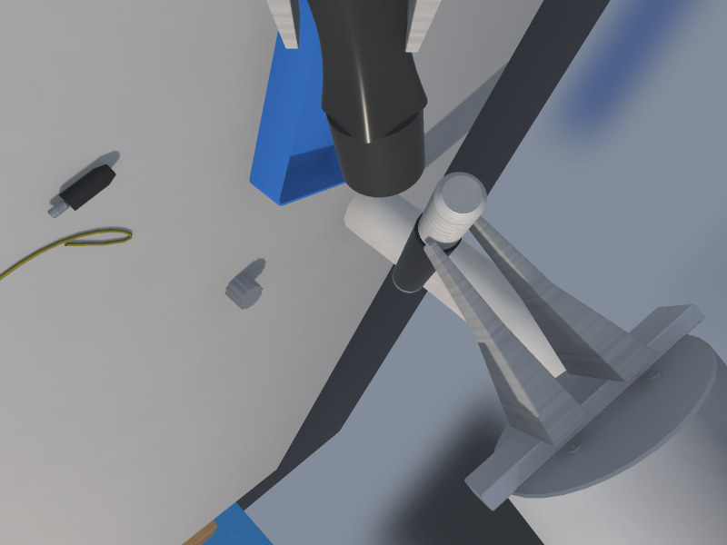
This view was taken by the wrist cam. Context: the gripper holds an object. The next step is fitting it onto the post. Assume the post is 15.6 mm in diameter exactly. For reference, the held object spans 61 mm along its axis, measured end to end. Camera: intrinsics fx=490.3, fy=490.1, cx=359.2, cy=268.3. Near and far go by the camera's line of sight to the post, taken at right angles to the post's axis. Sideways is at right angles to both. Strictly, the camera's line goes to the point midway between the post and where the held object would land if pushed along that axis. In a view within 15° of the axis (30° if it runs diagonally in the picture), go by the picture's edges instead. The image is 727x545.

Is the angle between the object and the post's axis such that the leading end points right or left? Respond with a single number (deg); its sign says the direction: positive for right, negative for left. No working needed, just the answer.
+15
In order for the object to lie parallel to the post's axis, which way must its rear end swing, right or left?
right
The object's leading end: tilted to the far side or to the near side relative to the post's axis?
near side
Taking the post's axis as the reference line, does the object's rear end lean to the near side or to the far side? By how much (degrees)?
12 degrees to the far side
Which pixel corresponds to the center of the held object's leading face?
(382, 164)
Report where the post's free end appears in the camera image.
(462, 194)
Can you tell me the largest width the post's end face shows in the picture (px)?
40
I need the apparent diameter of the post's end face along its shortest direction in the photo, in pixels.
37
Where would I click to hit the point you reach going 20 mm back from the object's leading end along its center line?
(374, 108)
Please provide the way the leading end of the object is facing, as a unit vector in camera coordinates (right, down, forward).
[0.14, 0.48, 0.86]
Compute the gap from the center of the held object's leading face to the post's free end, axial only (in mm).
6.2
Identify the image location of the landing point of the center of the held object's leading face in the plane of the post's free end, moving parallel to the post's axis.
(381, 173)
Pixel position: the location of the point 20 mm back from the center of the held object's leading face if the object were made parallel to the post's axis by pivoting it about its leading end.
(389, 128)
